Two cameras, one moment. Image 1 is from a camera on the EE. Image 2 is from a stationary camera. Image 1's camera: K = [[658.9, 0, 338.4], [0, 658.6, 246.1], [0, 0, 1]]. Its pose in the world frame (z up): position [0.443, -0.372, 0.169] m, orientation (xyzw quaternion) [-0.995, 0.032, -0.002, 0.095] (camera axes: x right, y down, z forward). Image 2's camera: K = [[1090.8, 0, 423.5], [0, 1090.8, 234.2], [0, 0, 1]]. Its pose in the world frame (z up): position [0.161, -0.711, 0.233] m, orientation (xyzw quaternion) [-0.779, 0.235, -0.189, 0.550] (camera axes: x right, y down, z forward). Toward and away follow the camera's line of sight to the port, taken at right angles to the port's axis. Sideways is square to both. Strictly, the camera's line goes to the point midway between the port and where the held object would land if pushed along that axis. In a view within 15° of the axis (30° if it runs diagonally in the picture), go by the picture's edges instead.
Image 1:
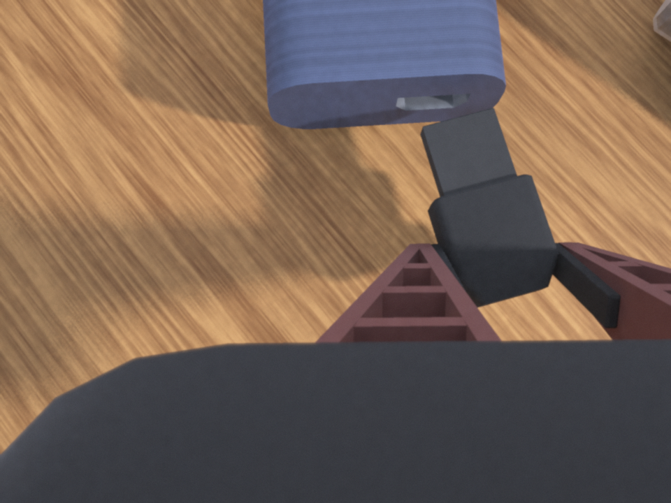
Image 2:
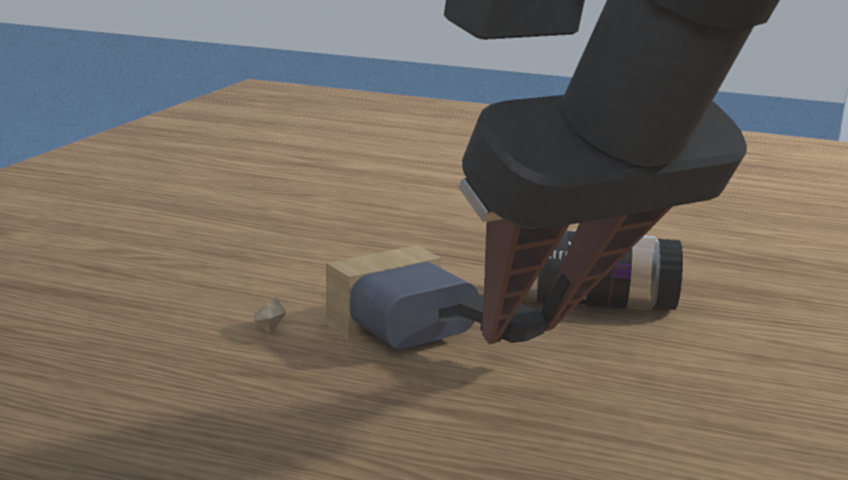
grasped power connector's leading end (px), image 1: (455, 122)
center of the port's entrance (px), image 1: (431, 102)
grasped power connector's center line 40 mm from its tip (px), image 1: (509, 288)
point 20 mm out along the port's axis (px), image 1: (439, 182)
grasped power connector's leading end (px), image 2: (468, 305)
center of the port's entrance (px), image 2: (452, 312)
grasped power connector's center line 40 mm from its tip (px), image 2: (532, 329)
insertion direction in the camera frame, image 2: [-0.57, -0.29, 0.77]
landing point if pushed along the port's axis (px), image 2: (459, 300)
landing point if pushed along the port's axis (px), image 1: (452, 91)

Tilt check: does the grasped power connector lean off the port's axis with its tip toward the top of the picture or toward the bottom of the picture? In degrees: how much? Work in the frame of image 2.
down, 7°

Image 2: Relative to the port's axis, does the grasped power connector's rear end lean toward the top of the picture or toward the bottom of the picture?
up

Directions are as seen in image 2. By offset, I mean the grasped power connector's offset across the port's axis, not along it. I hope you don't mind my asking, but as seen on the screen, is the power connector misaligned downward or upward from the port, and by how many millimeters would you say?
Upward, 7.2 mm

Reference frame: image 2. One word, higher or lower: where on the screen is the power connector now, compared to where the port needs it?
higher

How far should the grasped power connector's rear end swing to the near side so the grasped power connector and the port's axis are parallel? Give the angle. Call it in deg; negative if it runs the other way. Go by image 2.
+10

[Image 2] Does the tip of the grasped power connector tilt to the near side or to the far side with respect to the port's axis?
near side

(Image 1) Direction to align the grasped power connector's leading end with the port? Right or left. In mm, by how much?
left, 5.0 mm

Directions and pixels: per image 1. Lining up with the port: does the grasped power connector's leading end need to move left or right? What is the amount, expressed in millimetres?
left, 5.0 mm
